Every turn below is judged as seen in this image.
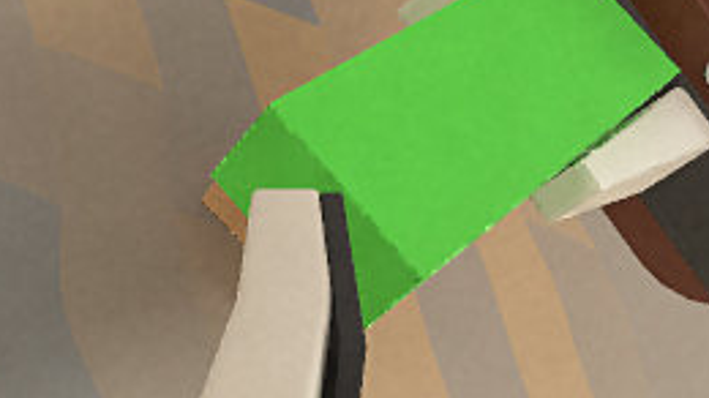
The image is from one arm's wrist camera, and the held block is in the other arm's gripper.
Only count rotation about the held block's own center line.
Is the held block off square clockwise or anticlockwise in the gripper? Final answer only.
Anticlockwise
